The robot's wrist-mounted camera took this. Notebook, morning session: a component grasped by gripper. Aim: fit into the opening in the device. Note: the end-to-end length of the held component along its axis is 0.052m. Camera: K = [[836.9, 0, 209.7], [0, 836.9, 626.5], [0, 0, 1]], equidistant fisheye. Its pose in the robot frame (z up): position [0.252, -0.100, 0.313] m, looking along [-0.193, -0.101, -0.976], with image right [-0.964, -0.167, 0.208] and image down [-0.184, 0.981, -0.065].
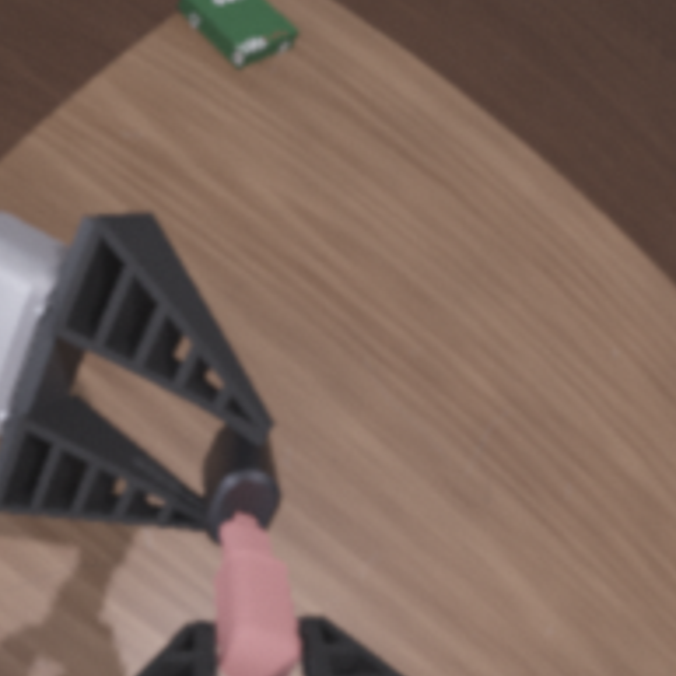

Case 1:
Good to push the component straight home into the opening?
Yes. It's lined up and straight, so push it straight in.
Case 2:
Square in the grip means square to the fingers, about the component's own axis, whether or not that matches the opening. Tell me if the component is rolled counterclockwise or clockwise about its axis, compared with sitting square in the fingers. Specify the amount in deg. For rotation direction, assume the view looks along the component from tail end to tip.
Hard to tell from this view: probably between 45° clockwise and 1° clockwise. I'd look again from closer, or from another side.
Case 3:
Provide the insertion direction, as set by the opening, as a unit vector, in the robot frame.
[0.00, -0.70, -0.71]
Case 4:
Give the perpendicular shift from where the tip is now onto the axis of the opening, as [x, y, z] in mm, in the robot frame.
[0.1, 0.0, 0.0]
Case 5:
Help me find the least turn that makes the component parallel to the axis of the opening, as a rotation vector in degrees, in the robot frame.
[0, 0, 0]
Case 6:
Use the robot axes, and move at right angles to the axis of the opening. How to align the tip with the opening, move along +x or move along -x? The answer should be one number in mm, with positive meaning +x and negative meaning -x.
0
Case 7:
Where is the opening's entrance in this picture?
[243, 520]
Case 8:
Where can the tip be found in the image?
[243, 521]
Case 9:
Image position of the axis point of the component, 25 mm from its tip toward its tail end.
[250, 581]
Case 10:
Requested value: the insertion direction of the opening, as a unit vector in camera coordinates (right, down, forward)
[-0.03, -0.64, 0.77]
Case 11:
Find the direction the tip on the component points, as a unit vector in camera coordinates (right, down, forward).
[-0.03, -0.64, 0.77]
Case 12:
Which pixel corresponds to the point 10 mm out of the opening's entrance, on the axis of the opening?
[246, 543]
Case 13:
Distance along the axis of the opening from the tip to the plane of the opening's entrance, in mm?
0 mm
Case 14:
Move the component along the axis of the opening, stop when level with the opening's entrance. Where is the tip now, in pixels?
[243, 520]
